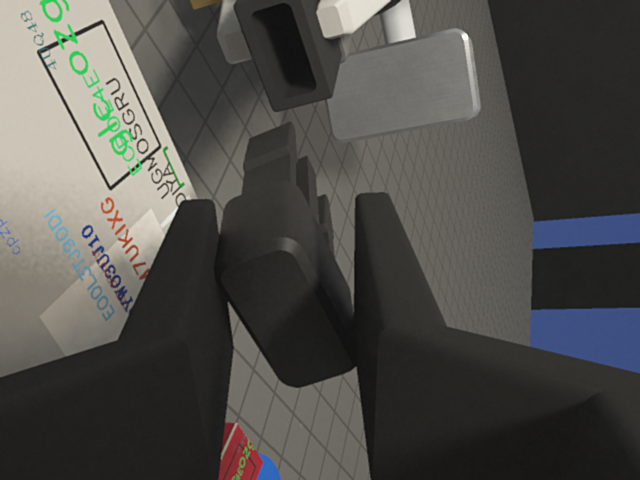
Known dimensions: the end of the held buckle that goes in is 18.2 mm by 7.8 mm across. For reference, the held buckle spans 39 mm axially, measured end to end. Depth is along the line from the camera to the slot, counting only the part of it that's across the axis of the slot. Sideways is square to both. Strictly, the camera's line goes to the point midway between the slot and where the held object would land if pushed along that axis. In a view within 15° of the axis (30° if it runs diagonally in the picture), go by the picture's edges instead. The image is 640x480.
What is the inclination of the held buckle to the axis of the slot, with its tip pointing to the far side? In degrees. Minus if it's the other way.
6

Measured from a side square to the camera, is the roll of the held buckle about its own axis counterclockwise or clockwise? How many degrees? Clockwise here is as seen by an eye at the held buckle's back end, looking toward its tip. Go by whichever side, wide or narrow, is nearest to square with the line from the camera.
counterclockwise, 24°

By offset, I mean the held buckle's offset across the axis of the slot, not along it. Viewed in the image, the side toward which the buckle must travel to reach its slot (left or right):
Left

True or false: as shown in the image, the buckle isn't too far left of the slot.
True

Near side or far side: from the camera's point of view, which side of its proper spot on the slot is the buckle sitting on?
Far side

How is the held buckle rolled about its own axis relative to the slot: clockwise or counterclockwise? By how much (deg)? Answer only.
counterclockwise, 5°

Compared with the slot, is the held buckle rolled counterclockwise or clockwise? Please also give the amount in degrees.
counterclockwise, 5°

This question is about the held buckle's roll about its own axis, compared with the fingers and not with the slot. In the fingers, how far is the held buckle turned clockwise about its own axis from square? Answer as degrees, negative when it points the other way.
-21
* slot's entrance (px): (284, 52)
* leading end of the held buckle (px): (290, 171)
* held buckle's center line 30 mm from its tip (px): (290, 277)
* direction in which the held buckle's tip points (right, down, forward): [-0.04, -0.55, 0.84]
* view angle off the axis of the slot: 21°
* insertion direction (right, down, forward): [0.11, -0.59, 0.80]
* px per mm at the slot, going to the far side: 4.6
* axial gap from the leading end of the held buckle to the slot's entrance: 36 mm
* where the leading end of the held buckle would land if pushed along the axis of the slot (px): (314, 88)
